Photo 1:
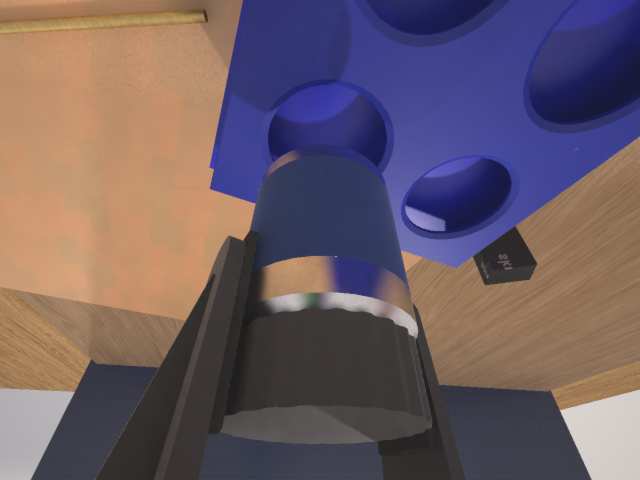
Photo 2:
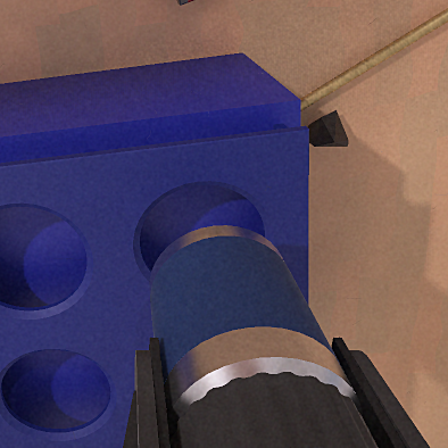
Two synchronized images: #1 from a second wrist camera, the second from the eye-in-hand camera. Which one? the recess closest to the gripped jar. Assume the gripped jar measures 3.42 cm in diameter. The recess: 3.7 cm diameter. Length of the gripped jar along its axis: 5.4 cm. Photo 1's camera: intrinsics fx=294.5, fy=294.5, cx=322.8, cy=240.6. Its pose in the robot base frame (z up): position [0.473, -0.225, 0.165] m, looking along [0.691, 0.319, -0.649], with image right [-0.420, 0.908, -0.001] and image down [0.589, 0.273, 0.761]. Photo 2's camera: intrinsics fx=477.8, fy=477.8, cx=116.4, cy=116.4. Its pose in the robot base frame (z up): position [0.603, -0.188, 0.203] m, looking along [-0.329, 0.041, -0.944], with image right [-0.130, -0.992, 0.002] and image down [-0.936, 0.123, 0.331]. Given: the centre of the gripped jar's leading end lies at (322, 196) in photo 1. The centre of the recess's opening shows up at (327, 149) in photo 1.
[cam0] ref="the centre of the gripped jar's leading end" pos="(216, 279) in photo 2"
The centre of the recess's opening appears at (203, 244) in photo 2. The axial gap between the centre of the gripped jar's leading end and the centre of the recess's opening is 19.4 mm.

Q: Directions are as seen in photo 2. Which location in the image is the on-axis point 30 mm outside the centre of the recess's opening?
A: (225, 318)

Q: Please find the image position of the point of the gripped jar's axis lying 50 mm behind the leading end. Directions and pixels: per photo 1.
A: (322, 398)

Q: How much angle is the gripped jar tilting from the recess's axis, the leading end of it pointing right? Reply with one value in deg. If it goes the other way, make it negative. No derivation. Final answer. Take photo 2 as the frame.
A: 0

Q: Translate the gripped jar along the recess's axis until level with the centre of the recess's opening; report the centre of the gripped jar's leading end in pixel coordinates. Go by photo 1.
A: (323, 156)

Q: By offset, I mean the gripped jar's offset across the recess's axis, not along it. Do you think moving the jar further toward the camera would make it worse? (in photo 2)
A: Yes

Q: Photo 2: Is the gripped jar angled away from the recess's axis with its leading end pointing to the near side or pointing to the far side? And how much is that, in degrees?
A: 0°

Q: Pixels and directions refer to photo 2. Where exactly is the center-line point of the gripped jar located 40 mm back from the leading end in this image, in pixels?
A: (262, 431)

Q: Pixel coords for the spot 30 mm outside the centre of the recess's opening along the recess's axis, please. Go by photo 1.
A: (328, 218)

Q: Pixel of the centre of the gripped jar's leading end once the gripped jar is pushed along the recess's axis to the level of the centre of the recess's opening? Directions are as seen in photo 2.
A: (203, 235)
